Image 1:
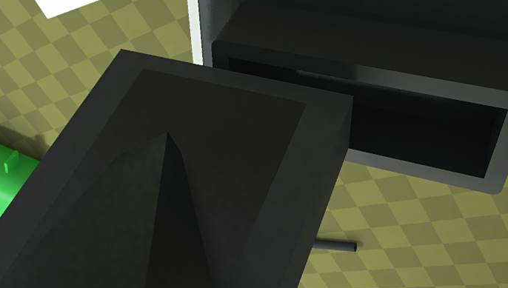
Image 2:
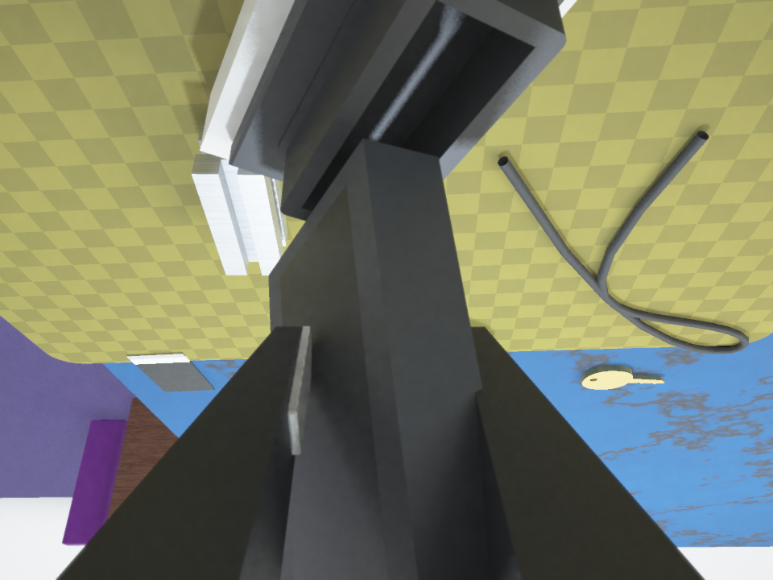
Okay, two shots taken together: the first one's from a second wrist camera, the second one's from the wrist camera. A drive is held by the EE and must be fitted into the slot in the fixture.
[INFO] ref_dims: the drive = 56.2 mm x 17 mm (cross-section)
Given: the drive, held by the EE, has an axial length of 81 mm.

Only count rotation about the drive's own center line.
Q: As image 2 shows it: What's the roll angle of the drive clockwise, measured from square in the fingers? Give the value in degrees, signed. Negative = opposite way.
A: 27

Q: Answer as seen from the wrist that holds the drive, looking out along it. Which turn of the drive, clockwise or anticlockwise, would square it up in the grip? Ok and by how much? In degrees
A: anticlockwise, 27°
